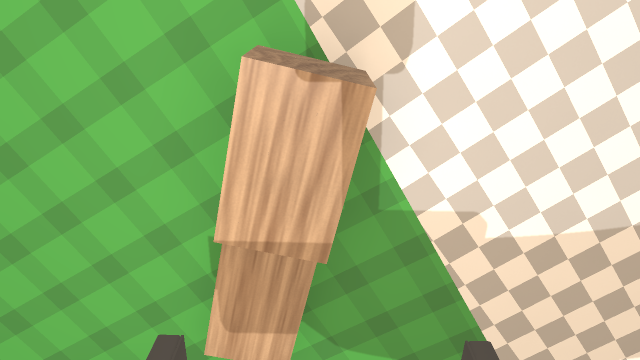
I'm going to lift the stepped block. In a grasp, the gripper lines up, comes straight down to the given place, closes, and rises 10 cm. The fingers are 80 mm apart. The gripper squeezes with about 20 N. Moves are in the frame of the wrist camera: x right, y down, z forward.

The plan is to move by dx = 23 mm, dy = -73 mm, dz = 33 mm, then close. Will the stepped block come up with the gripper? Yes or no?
No

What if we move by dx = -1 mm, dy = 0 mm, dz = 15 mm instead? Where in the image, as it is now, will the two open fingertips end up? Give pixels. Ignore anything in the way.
[197, 336] and [440, 341]
